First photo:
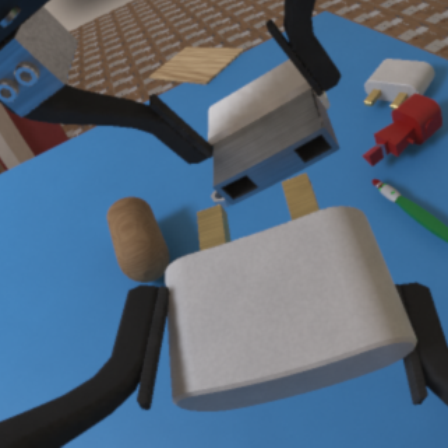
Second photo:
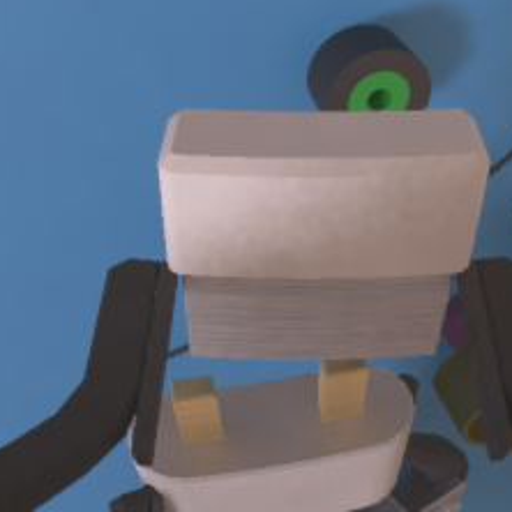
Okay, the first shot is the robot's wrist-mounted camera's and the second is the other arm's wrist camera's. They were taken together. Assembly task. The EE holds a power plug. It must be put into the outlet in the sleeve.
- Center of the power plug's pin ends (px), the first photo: (253, 196)
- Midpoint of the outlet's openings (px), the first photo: (275, 169)
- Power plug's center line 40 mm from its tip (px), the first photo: (285, 350)
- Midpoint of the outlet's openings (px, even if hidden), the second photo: (313, 335)
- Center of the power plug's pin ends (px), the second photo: (268, 376)
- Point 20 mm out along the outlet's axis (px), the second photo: (307, 408)
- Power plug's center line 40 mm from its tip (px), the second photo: (275, 472)
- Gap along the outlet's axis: 7.8 mm
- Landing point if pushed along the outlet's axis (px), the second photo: (269, 346)
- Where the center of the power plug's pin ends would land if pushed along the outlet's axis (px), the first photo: (251, 174)
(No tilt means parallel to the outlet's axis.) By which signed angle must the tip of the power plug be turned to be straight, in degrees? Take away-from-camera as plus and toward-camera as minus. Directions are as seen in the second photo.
+6°
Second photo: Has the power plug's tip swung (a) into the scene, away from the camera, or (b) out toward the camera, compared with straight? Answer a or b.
b
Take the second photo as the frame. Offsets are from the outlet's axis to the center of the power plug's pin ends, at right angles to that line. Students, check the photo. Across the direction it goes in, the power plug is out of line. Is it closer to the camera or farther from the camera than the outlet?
Closer
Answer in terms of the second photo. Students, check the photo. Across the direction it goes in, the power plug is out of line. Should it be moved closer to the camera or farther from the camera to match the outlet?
Farther
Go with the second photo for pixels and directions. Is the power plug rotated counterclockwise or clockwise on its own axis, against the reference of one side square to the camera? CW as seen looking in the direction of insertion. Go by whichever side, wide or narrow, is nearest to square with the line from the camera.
Clockwise
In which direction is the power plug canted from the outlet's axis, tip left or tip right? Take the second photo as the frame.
Left
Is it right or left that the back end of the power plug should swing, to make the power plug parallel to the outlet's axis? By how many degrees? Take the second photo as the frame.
Left, 2°
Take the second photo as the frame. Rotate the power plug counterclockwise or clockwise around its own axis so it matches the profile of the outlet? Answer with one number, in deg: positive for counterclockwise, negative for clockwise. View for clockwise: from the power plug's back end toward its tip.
+12
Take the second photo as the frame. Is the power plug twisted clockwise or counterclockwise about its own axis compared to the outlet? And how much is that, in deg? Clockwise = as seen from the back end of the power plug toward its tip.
Clockwise, 12°
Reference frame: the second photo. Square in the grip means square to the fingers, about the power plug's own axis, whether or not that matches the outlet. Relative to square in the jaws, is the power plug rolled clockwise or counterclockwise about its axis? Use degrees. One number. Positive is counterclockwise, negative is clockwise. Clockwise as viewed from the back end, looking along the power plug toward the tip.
+21
